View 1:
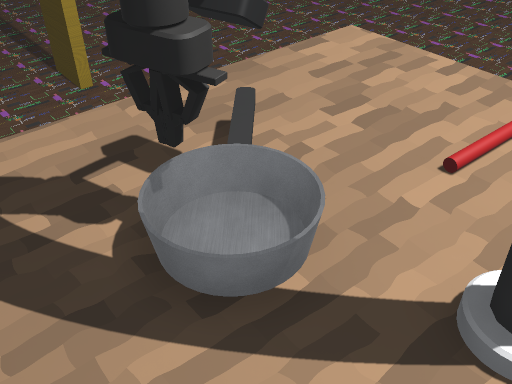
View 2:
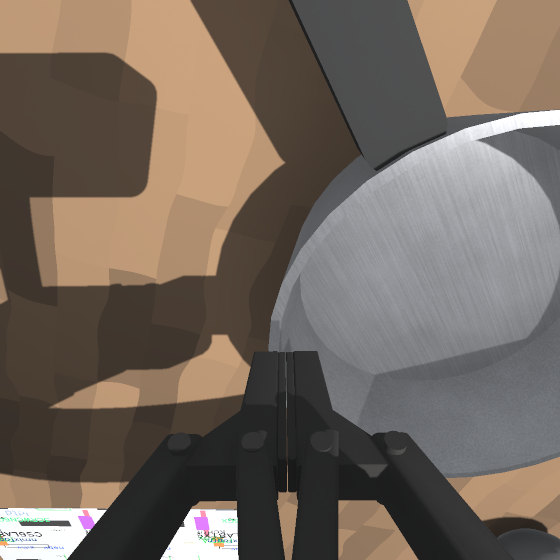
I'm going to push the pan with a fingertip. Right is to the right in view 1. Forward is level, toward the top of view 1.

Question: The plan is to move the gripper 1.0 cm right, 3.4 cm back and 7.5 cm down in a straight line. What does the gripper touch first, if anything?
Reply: The pan
